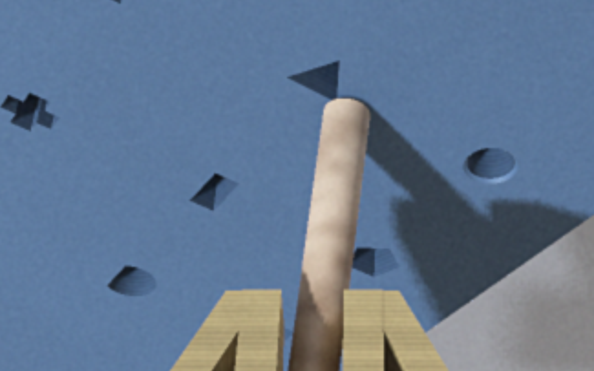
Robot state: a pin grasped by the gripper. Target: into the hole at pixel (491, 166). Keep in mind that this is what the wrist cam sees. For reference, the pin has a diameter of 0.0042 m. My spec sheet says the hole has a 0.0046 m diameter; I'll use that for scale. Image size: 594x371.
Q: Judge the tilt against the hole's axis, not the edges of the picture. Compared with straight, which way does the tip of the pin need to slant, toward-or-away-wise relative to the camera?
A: Away from the camera

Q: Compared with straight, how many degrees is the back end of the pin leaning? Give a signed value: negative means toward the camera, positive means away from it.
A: +5°

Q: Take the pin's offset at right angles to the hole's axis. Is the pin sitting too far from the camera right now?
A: No

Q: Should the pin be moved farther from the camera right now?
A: Yes

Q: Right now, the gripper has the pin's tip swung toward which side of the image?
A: Right

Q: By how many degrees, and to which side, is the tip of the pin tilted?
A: 4° to the right

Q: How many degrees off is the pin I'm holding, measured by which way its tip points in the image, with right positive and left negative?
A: 4°

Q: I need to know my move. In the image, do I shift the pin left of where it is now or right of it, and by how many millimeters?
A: Right of it, 13.4 mm
